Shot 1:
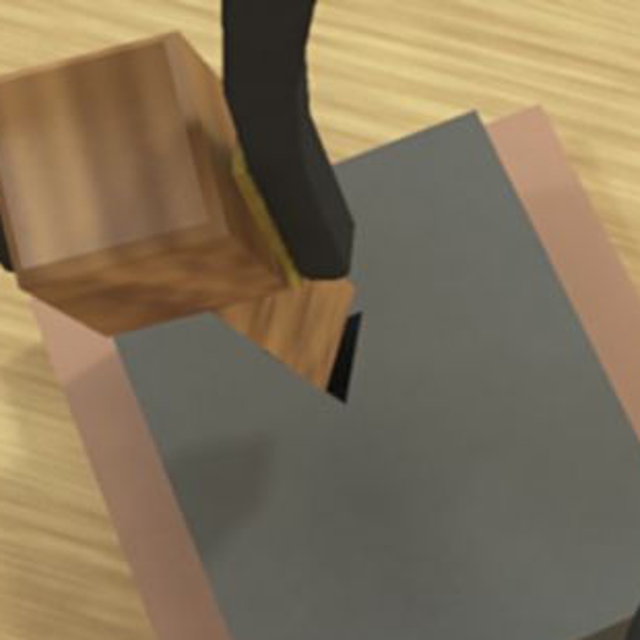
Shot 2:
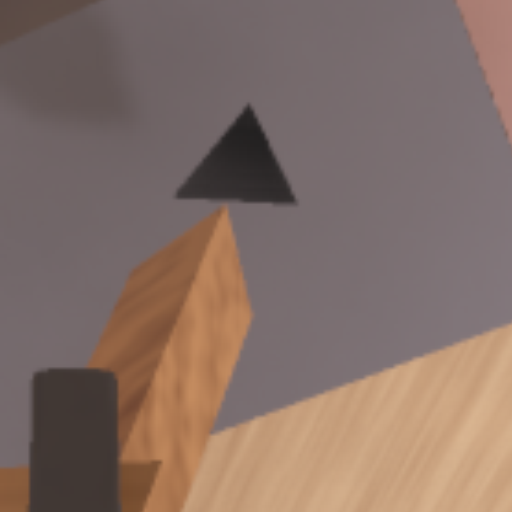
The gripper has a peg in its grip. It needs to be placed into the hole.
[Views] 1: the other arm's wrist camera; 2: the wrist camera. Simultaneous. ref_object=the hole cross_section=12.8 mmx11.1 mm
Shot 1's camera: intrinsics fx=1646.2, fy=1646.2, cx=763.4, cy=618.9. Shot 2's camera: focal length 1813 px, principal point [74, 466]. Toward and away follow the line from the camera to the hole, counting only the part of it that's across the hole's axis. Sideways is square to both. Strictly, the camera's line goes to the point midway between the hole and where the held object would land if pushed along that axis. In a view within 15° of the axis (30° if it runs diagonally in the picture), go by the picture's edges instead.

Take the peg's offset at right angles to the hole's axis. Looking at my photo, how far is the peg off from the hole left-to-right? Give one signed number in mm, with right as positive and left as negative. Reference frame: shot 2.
-4.4 mm
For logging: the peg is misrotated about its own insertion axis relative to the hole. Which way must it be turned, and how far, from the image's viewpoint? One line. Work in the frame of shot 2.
counterclockwise 11 degrees
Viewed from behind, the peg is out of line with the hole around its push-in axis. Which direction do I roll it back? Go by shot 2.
Counterclockwise
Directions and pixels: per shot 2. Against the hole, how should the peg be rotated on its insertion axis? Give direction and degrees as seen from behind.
Anticlockwise 11°
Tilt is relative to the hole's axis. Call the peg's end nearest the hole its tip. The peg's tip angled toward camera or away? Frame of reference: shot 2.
away
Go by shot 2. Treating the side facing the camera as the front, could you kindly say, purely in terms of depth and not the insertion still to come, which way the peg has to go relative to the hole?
Toward the front
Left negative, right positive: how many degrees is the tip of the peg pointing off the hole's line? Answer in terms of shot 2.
15°
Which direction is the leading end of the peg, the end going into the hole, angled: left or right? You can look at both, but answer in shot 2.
right
